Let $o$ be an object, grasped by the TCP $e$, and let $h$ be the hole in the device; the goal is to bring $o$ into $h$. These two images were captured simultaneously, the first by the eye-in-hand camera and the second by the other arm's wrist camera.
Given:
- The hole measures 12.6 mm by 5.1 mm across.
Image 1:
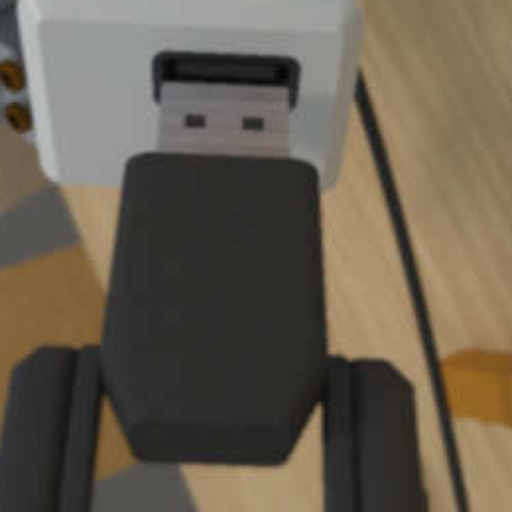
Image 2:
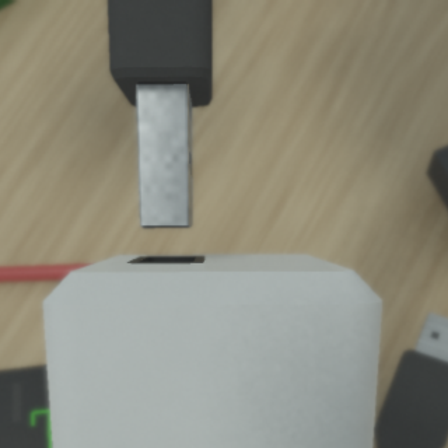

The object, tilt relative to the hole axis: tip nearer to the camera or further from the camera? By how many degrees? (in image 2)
0 degrees

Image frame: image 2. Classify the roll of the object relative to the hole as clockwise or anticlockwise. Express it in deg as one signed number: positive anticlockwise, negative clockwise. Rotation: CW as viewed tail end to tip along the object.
0

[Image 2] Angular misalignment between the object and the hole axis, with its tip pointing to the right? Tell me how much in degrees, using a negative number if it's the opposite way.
0
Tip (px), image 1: [224, 102]
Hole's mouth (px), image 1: [225, 82]
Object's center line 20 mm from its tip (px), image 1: [218, 255]
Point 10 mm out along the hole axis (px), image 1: [222, 150]
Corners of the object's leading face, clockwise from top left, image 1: [162, 80], [288, 86], [285, 122], [163, 117]
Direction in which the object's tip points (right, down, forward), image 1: [0.02, -0.76, 0.65]
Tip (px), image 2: [168, 228]
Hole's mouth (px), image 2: [169, 259]
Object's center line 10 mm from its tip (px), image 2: [166, 117]
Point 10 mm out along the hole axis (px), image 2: [167, 151]
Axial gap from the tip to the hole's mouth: 3.0 mm
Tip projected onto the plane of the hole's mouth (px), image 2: [169, 259]
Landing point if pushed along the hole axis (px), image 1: [225, 82]

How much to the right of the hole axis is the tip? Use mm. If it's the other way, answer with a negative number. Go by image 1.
0.0
